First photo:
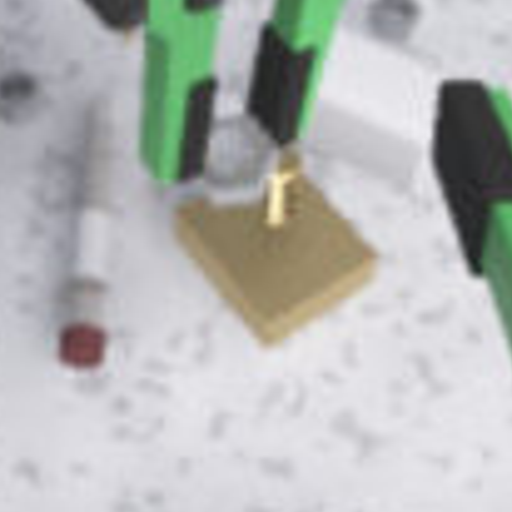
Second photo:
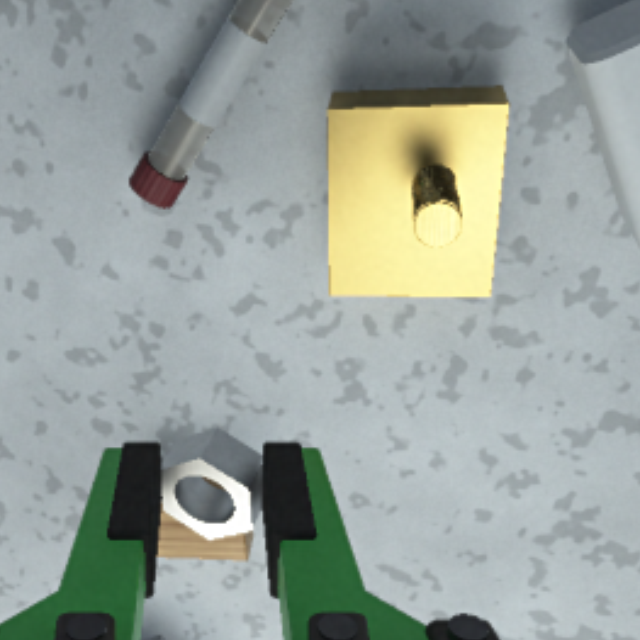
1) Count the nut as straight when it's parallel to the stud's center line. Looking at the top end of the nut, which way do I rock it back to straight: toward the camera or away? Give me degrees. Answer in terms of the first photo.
Away from the camera, 11.1°

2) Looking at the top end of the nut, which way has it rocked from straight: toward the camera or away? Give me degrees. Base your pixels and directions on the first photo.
Toward the camera, 11.1°

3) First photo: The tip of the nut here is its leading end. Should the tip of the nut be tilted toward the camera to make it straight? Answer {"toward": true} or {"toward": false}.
{"toward": true}

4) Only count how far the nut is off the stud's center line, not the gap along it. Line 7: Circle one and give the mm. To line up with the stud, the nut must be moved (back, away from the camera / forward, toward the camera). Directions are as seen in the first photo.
Back, away from the camera, 41.9 mm

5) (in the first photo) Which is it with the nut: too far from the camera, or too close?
Too close to the camera, 41.9 mm.

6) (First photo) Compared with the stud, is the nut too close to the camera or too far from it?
Too close

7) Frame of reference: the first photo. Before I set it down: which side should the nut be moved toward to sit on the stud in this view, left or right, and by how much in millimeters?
Right, 11.6 millimeters

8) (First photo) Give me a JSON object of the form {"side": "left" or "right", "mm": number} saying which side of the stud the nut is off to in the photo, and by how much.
{"side": "left", "mm": 11.6}

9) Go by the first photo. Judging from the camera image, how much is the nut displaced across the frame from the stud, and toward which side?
11.6 mm toward the left
